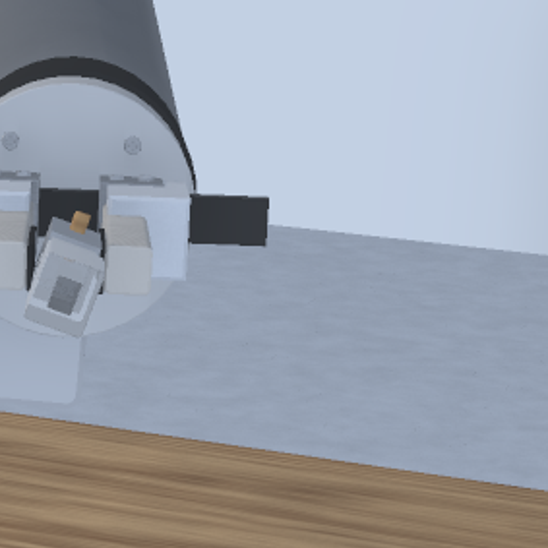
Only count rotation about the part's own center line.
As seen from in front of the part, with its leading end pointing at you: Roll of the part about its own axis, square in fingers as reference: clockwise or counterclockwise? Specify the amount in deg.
clockwise, 18 degrees
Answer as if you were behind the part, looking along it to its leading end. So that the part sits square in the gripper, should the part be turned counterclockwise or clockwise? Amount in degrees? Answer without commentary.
clockwise, 18 degrees
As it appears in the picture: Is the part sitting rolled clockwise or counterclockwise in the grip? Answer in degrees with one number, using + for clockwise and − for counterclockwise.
18
